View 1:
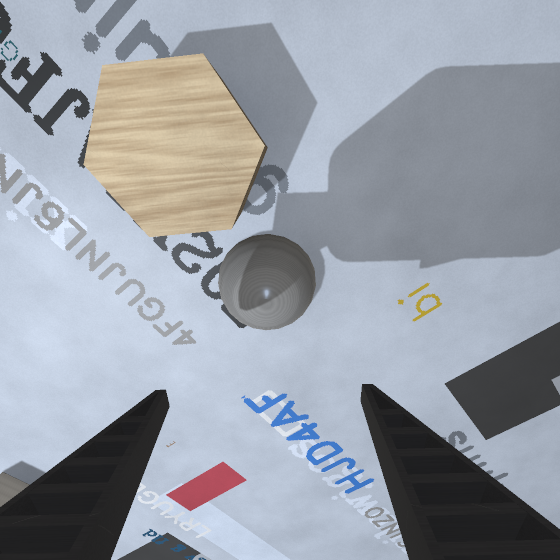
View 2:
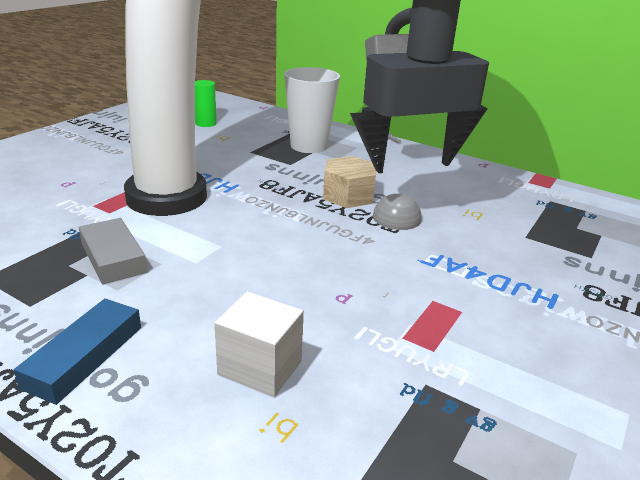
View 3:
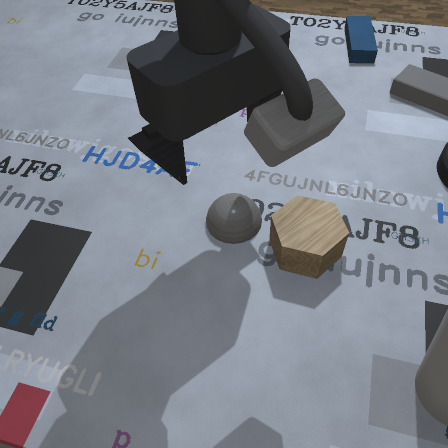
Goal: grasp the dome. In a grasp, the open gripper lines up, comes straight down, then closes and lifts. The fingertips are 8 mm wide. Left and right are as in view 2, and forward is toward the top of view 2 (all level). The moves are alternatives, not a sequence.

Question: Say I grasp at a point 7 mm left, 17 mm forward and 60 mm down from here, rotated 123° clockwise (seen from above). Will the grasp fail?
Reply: No.

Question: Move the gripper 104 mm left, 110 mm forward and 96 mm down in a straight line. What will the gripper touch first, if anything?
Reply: The hexagonal wooden block
